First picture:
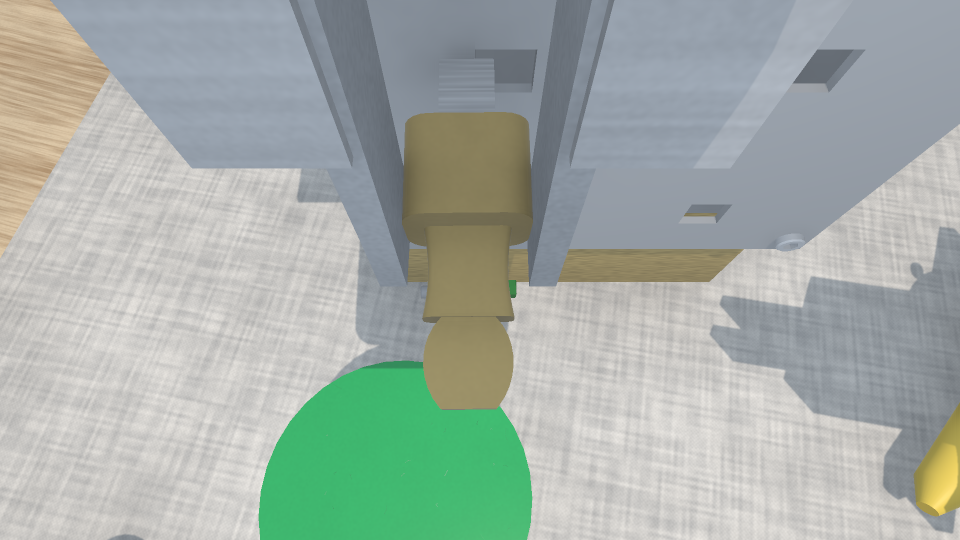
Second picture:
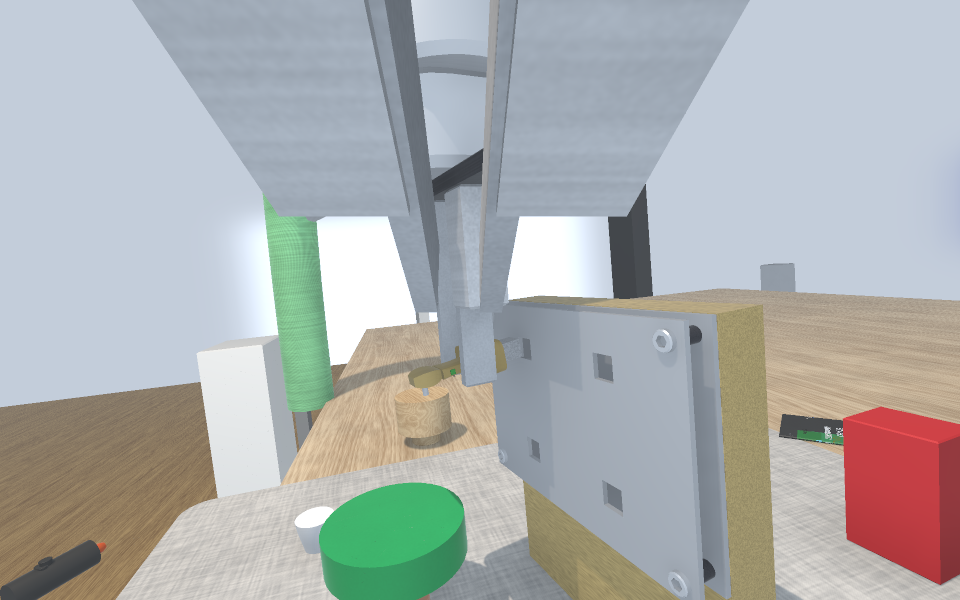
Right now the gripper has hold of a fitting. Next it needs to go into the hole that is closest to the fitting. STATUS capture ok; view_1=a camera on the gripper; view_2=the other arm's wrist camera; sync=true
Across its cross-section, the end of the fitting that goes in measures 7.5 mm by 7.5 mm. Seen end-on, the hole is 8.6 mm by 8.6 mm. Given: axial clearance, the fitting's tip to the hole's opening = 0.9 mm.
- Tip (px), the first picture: (467, 75)
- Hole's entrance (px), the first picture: (504, 72)
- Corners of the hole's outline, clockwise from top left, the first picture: (475, 49), (537, 49), (531, 92), (475, 92)
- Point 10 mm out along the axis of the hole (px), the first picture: (506, 128)
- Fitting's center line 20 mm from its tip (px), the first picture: (467, 204)
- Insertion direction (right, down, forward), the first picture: [0.00, -0.92, 0.39]
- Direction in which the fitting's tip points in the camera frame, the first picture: [-0.01, -0.96, 0.28]
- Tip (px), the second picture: (516, 346)
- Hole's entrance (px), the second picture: (524, 348)
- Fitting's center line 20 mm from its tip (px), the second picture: (473, 360)
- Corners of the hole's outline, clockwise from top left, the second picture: (518, 337), (529, 339), (531, 360), (520, 357)
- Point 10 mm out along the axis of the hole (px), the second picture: (503, 352)
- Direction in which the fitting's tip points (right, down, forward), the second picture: [0.88, -0.24, 0.41]
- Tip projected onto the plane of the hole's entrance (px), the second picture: (517, 345)
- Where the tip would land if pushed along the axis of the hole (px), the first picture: (467, 70)
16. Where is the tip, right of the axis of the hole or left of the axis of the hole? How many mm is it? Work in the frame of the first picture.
5 mm left
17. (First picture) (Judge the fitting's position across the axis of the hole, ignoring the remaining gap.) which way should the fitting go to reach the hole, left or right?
right
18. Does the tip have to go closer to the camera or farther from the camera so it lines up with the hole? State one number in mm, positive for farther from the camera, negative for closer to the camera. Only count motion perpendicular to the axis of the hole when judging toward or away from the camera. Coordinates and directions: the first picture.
0
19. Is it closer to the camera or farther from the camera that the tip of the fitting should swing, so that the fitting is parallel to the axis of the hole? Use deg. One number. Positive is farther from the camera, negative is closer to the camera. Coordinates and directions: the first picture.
7
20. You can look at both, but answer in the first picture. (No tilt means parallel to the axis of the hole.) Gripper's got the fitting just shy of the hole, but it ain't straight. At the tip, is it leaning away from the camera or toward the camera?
Toward
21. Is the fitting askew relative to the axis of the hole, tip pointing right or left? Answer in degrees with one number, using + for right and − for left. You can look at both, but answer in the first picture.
-1
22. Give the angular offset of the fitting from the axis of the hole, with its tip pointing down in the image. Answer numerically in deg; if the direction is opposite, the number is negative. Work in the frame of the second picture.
-7
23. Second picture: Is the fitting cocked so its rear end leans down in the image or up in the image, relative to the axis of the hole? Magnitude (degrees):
7 deg down
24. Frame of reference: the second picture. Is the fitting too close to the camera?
No.
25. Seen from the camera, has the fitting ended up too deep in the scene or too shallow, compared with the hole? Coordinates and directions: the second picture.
Too deep
